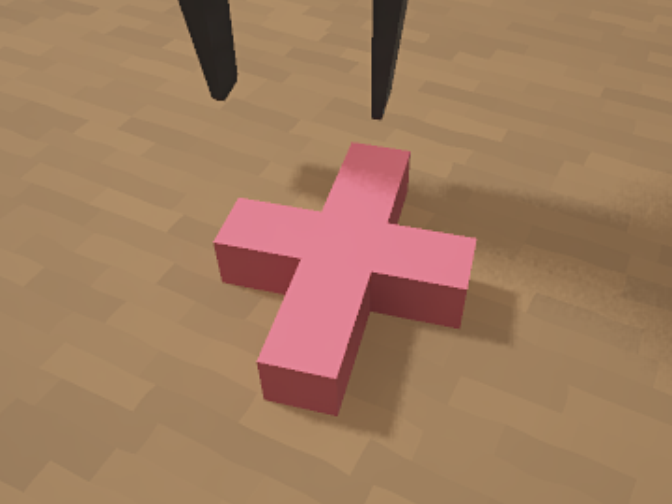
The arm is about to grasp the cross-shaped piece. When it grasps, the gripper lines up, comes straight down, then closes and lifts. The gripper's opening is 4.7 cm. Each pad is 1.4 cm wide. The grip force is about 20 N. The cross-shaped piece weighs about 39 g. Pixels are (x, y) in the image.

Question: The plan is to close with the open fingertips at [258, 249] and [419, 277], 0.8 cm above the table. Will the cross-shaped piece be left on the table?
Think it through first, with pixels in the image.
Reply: Way in: a finger hits the cross-shaped piece at [424, 243].
Answer: Yes
